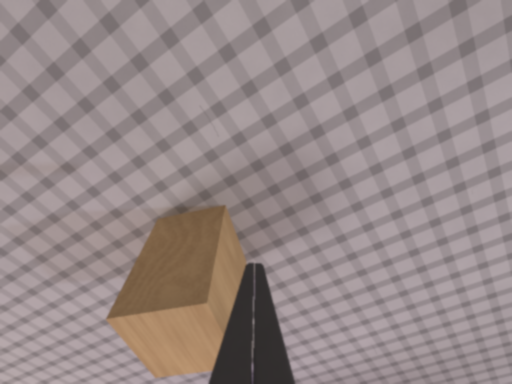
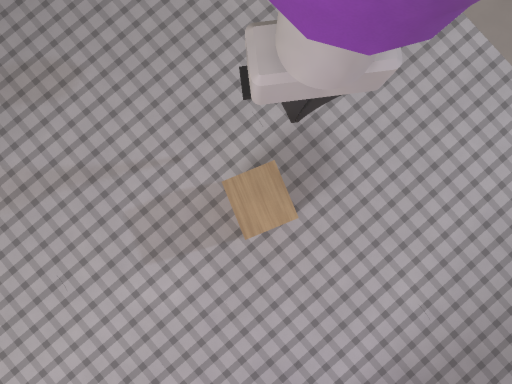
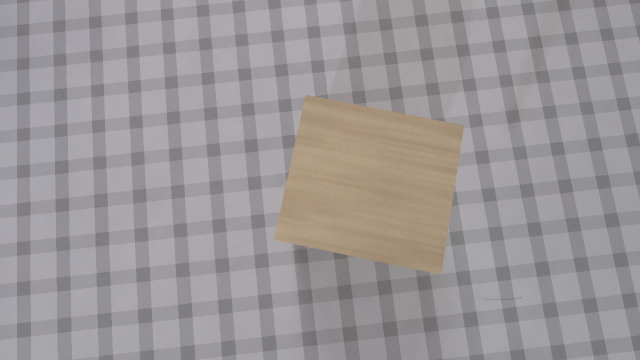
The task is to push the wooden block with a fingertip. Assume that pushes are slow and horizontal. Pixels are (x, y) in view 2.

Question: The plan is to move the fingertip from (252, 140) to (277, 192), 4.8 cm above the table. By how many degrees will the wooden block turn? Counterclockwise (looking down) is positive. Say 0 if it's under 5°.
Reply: -34
